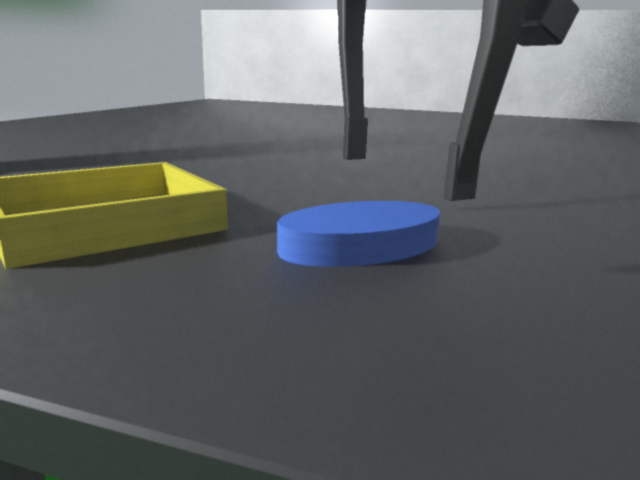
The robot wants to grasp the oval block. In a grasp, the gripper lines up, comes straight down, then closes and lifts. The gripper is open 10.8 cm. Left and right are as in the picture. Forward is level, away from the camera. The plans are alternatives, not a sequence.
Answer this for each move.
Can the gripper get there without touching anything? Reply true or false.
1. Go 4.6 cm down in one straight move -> false
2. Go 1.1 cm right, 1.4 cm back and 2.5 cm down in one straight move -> true
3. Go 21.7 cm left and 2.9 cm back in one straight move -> true
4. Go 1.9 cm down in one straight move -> true
